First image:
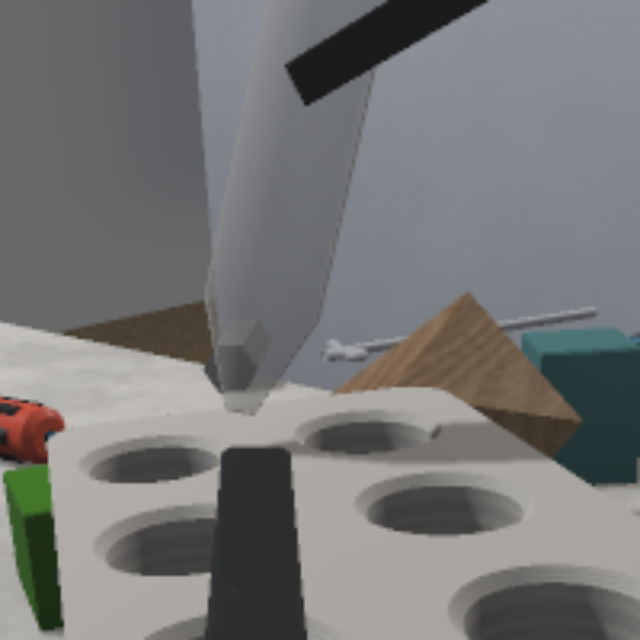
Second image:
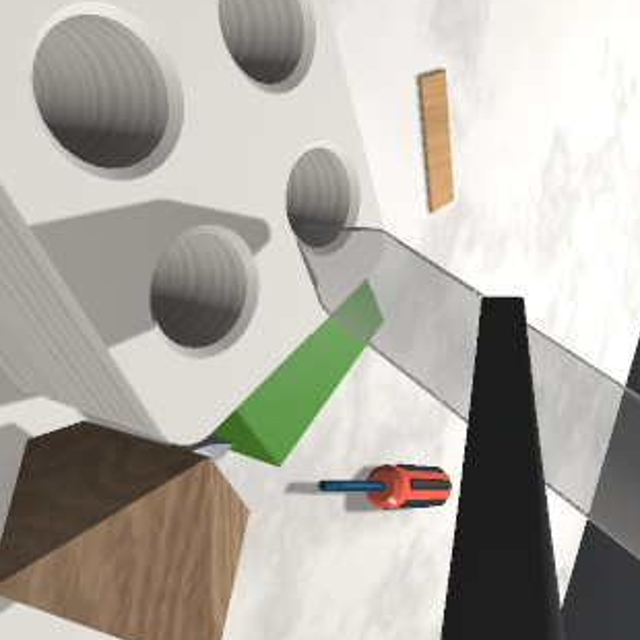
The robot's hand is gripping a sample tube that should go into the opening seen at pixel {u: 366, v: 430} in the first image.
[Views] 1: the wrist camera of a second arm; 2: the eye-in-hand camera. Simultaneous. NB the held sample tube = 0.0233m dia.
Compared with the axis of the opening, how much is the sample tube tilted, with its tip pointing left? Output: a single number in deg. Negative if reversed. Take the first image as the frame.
15.8
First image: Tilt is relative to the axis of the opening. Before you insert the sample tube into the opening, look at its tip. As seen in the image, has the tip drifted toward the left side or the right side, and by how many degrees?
The left side, 15.8 degrees
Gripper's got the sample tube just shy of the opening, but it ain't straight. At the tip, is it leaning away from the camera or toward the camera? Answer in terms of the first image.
Toward
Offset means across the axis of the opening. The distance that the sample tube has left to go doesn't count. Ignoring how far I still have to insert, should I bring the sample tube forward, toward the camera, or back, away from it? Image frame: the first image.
I should bring it back.
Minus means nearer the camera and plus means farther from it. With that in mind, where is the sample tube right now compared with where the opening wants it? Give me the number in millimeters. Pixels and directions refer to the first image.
-6.2 mm
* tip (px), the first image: x=239, y=412
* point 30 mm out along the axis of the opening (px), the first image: x=361, y=285
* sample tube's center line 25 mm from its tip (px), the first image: x=266, y=288
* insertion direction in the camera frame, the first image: [0.07, 0.94, 0.33]
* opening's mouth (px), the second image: x=209, y=292
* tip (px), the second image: x=306, y=236
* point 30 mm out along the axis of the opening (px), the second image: x=315, y=316
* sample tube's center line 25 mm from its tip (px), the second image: x=371, y=282
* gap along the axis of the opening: 7.3 mm
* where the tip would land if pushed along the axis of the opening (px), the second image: x=283, y=232
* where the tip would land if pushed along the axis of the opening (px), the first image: x=242, y=447
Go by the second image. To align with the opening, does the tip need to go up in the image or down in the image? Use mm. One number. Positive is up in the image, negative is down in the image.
-17.3
